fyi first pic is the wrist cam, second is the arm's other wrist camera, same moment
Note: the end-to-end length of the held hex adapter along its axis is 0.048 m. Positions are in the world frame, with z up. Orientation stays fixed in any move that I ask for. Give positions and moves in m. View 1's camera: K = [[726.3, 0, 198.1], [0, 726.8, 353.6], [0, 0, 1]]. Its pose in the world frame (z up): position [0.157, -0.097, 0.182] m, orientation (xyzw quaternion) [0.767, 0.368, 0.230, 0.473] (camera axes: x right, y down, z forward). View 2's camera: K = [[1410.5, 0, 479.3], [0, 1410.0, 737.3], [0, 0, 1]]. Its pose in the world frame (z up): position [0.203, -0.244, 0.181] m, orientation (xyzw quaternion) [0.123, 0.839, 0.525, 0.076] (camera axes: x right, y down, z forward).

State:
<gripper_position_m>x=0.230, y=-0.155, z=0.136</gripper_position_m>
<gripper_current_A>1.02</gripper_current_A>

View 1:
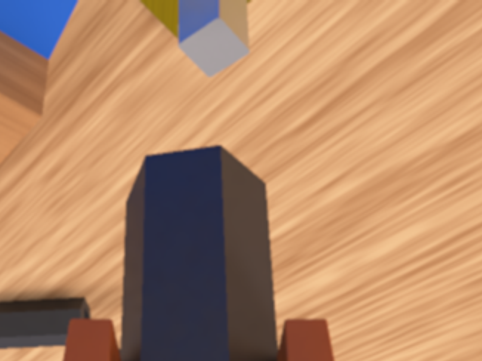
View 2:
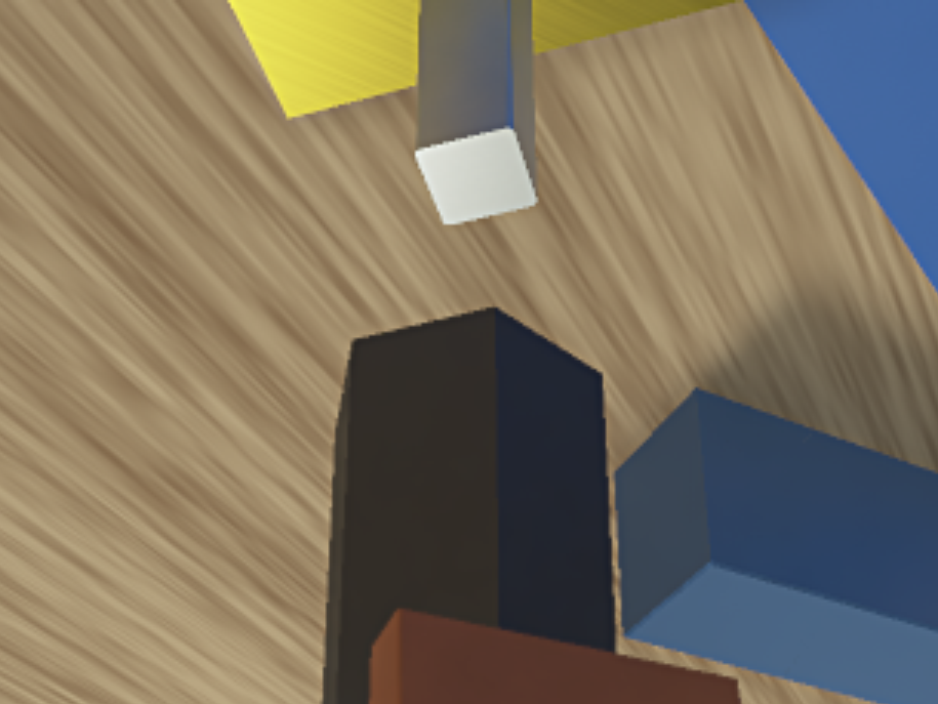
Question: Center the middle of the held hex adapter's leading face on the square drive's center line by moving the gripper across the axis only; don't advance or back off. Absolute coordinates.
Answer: x=0.230, y=-0.151, z=0.136
